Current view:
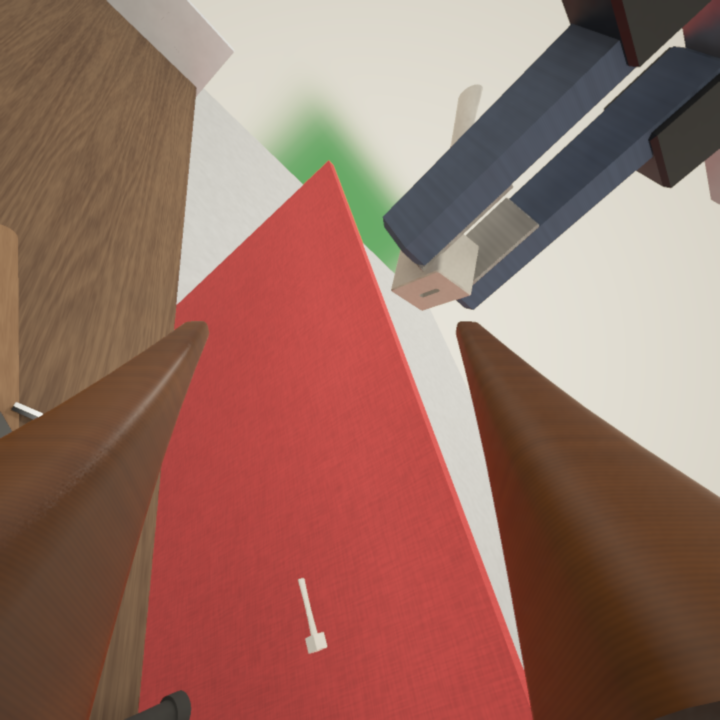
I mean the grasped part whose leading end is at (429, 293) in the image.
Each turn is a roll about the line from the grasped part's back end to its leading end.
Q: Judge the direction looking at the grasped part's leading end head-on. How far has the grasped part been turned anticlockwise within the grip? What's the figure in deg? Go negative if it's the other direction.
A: 13
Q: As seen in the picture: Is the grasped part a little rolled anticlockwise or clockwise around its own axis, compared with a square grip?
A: anticlockwise
